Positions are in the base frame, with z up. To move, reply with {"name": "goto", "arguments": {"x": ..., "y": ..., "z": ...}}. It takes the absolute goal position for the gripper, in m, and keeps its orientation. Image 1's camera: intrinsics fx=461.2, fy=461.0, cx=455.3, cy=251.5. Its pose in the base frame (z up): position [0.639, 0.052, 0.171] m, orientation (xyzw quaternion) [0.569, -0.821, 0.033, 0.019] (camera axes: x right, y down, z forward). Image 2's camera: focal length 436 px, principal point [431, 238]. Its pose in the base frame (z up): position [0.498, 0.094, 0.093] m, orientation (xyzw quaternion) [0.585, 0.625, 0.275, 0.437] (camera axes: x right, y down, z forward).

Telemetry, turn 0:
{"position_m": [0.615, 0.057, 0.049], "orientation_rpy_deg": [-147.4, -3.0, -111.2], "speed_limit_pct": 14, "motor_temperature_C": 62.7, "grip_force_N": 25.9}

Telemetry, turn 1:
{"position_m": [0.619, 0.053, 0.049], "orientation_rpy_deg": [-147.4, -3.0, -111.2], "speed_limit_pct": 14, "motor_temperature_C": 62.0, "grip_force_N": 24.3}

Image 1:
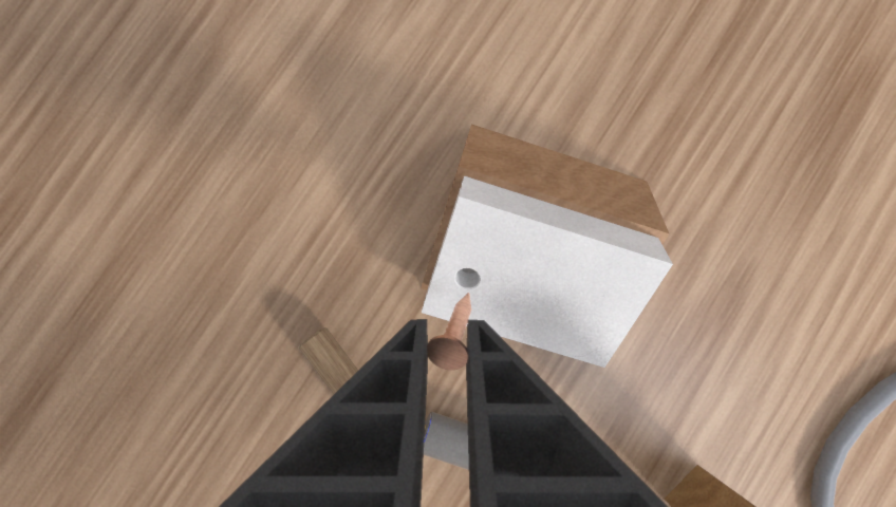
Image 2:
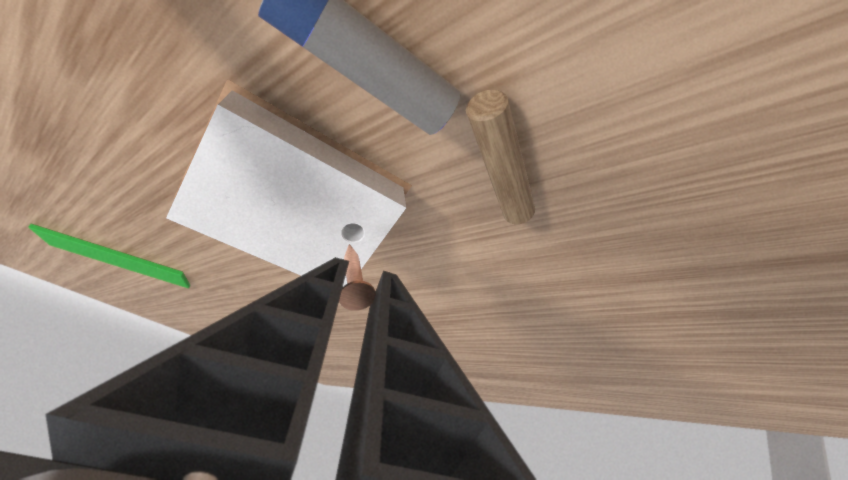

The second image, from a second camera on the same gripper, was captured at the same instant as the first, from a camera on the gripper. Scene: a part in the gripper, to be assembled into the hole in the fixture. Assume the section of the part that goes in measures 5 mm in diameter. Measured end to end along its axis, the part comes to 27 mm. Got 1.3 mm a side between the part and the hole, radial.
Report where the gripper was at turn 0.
[0.615, 0.057, 0.049]
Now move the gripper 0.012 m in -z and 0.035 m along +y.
{"name": "goto", "arguments": {"x": 0.619, "y": 0.088, "z": 0.037}}
